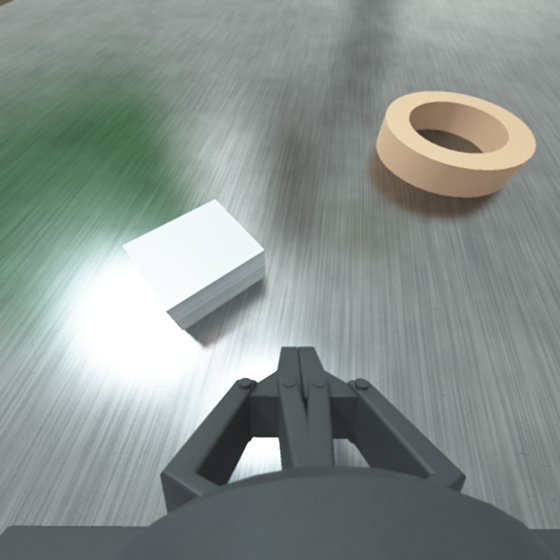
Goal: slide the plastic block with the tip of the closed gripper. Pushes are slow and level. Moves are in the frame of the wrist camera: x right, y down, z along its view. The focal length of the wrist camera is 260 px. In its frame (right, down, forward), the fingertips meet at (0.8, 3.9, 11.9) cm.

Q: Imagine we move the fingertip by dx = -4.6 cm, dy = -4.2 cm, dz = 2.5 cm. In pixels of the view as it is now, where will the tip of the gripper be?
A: (210, 272)

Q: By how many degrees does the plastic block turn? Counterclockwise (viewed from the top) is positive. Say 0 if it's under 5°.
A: 0

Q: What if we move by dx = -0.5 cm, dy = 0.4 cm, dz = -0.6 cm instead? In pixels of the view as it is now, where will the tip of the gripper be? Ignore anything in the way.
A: (286, 377)

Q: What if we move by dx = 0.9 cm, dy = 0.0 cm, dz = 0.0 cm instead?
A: (317, 364)
